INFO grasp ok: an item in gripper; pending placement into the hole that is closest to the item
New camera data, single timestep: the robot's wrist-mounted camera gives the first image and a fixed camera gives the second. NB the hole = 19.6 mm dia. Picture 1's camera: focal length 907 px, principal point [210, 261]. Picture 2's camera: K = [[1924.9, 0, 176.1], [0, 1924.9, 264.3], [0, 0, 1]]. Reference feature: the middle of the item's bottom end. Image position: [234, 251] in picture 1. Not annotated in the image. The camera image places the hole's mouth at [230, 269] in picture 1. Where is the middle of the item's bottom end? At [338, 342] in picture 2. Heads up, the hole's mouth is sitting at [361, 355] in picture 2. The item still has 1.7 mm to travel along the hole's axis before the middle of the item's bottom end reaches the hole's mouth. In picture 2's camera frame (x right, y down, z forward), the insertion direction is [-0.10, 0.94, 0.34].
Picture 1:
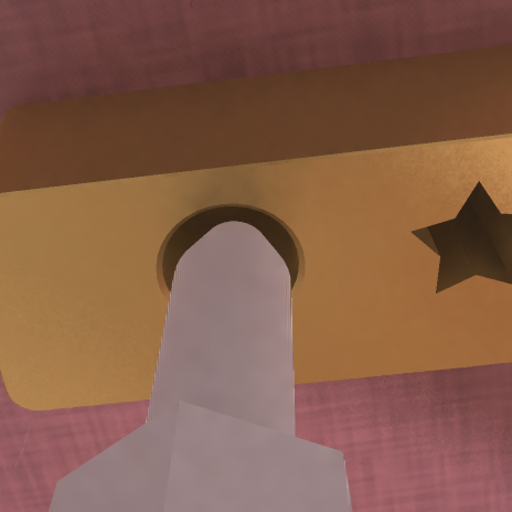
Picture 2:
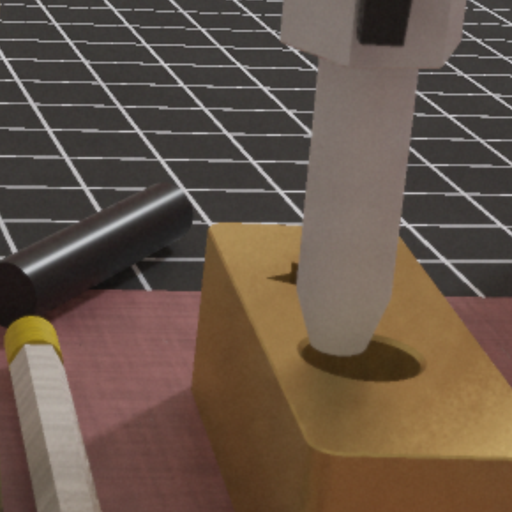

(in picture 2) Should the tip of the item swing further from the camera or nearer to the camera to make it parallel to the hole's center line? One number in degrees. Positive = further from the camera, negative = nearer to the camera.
-4

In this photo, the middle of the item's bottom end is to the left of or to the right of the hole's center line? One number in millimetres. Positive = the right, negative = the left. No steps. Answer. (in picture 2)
-4

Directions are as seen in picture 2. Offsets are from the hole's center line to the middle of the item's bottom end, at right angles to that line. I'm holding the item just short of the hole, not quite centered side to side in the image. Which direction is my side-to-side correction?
Rightward.

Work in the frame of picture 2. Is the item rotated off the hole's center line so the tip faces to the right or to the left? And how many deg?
1 deg right
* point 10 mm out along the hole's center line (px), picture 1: [232, 309]
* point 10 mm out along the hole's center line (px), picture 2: [369, 298]
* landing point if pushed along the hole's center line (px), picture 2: [336, 352]
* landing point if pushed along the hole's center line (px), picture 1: [234, 245]
